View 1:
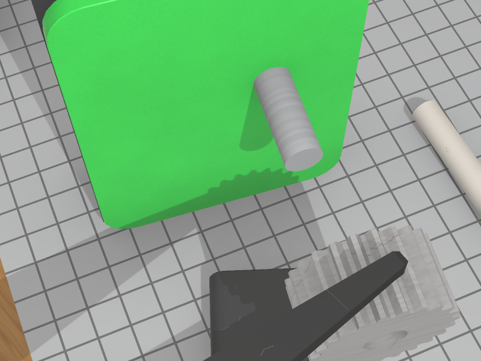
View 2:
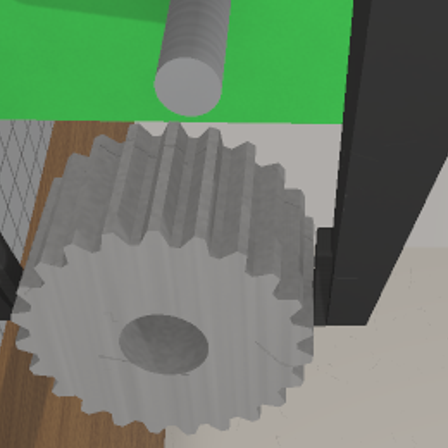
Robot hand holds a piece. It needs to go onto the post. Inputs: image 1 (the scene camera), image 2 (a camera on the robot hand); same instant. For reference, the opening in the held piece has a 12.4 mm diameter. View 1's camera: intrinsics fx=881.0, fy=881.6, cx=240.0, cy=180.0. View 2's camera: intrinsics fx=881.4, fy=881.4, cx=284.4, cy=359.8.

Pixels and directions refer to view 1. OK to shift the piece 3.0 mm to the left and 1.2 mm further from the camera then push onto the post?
Yes. It's already straight, so go ahead.
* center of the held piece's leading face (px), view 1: (356, 262)
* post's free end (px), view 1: (304, 160)
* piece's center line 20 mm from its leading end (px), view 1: (381, 330)
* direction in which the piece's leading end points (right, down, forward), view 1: [-0.27, -0.85, 0.46]
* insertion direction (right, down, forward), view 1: [-0.29, -0.84, 0.46]
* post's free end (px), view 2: (188, 87)
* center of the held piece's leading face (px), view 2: (181, 235)
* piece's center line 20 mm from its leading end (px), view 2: (166, 330)
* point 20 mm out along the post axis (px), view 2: (177, 157)
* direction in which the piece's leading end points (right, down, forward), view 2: [0.03, -0.75, 0.66]
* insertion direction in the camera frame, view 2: [0.02, -0.77, 0.64]
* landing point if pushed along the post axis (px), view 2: (199, 100)
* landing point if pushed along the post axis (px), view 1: (312, 154)
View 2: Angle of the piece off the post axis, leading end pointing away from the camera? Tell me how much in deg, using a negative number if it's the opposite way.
1
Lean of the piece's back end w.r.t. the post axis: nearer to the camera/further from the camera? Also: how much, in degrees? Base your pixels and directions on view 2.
nearer, 1 deg
